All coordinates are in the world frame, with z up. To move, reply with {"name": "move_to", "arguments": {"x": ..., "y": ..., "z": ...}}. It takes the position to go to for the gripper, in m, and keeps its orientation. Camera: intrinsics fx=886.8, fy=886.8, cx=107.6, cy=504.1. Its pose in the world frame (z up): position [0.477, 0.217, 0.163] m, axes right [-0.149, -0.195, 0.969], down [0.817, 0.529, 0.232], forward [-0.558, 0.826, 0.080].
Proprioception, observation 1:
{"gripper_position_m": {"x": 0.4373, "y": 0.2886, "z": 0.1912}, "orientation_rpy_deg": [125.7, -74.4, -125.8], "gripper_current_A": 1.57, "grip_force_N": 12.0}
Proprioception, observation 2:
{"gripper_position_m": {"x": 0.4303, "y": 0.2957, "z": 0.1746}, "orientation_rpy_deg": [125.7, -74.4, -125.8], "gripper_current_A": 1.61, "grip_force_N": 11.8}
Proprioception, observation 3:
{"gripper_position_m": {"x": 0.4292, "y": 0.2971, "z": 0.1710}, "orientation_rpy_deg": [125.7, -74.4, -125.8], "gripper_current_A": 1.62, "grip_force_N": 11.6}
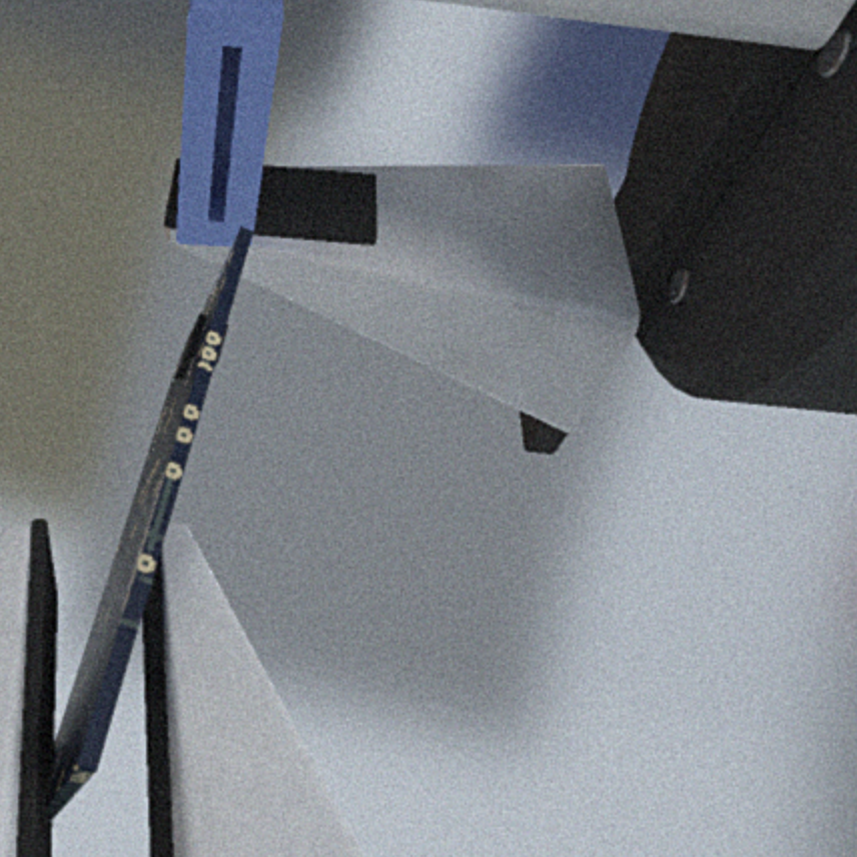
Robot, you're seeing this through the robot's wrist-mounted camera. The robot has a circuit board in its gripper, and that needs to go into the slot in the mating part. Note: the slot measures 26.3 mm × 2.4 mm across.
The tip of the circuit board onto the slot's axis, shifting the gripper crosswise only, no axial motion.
{"name": "move_to", "arguments": {"x": 0.4293, "y": 0.2906, "z": 0.1698}}
